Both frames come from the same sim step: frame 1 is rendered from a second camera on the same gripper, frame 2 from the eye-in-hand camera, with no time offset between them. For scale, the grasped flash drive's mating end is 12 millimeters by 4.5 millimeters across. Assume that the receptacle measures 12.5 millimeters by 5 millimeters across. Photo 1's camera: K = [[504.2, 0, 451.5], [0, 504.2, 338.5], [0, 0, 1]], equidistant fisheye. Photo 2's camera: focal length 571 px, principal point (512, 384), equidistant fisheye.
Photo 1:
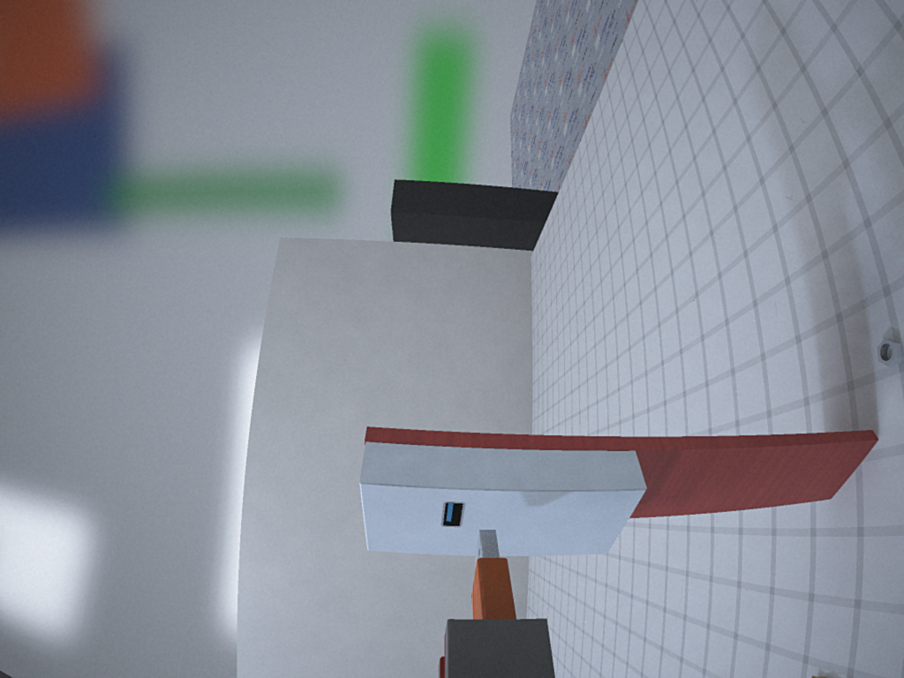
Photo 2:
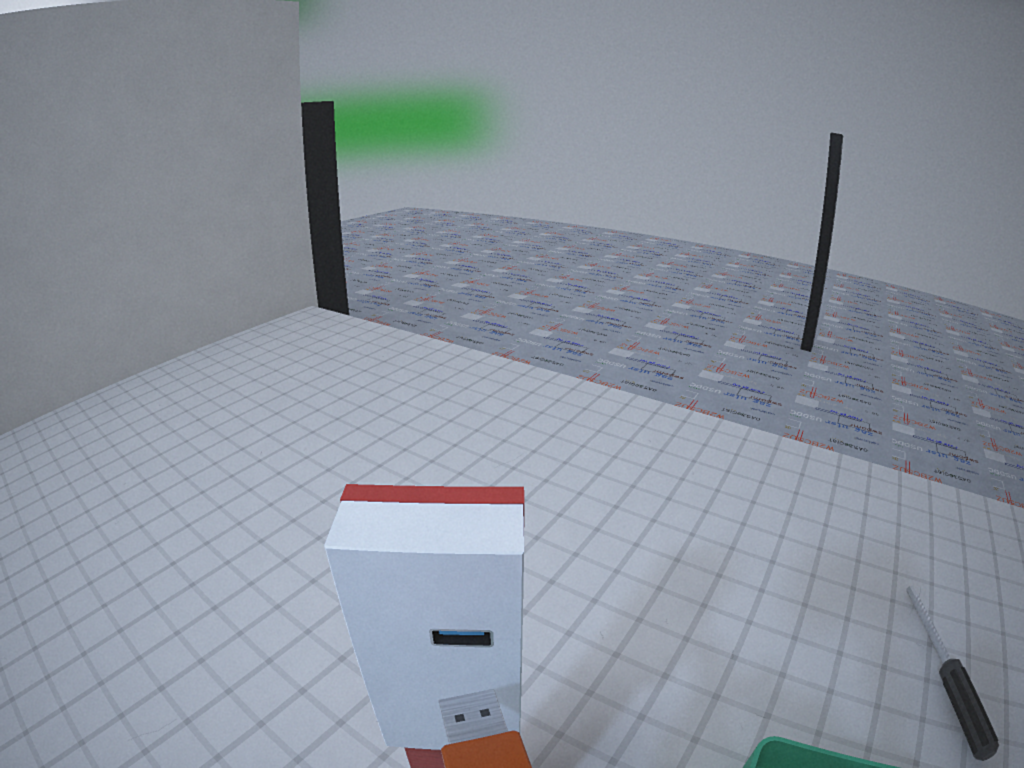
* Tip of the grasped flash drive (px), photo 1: (485, 544)
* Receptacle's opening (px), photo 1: (452, 514)
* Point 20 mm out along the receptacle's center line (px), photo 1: (452, 577)
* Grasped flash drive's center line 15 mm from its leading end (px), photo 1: (489, 585)
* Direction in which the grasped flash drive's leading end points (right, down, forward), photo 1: [-0.03, -0.37, 0.93]
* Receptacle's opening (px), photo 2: (461, 638)
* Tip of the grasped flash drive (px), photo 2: (466, 699)
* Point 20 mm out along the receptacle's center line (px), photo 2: (455, 716)
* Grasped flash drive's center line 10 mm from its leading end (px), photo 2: (478, 737)
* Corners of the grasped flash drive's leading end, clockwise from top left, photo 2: (438, 699), (493, 687), (494, 698), (439, 709)
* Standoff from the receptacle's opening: 10 mm
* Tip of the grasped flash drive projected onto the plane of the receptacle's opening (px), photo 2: (469, 661)
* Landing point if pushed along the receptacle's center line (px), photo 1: (483, 513)

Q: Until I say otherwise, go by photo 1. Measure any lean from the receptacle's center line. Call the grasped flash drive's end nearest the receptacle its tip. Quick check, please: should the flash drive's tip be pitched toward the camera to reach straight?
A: Yes

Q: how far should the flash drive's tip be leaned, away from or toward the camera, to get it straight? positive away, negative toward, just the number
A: -16°

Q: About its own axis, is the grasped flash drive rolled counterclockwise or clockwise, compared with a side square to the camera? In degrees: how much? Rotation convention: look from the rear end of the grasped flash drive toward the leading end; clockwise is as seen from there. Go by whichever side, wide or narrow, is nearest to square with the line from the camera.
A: 11° clockwise

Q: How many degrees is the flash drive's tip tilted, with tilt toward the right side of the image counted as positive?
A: -2°

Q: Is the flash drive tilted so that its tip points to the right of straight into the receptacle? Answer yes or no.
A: no

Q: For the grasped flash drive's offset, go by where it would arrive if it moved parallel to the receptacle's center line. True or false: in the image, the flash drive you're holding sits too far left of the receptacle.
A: False

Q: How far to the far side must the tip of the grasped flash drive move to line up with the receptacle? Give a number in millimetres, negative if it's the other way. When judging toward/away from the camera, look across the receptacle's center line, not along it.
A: 0

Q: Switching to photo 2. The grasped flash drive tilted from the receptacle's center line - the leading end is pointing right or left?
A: Left

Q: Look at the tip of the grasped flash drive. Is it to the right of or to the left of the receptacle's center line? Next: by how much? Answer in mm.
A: 2 mm right

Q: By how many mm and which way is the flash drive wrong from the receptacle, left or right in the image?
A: 2 mm right
